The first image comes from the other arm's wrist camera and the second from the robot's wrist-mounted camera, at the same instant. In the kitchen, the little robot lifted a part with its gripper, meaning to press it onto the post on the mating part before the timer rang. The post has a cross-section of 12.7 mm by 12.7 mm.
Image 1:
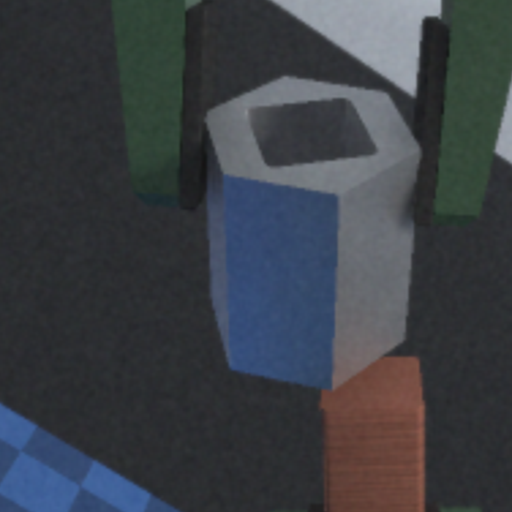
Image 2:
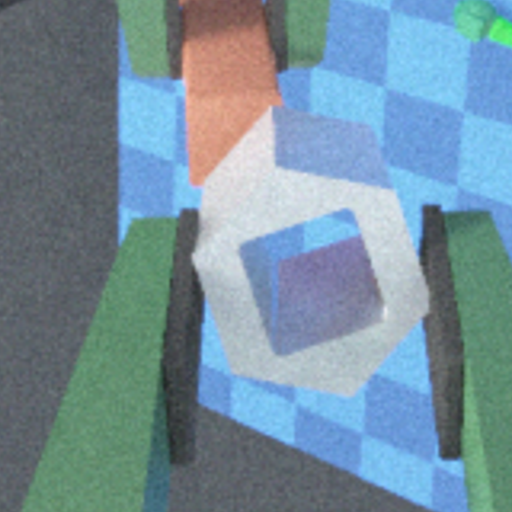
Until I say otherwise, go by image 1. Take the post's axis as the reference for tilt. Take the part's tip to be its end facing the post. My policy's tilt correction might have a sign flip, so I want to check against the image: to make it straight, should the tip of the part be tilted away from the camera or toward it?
The tip should be tilted toward the camera.
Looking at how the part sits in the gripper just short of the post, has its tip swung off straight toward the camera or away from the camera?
Its tip has swung 15° away from the camera.
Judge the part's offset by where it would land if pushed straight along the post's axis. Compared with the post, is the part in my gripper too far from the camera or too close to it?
It's too far from the camera.
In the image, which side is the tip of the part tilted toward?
Left
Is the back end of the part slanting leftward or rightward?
It slants rightward.
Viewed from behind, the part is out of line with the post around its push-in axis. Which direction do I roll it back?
Clockwise
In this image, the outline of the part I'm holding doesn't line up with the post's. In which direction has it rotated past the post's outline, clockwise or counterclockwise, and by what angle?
Counterclockwise, 16°.
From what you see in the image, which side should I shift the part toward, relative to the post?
The right
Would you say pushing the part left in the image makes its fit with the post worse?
Yes
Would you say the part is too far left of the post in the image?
Yes
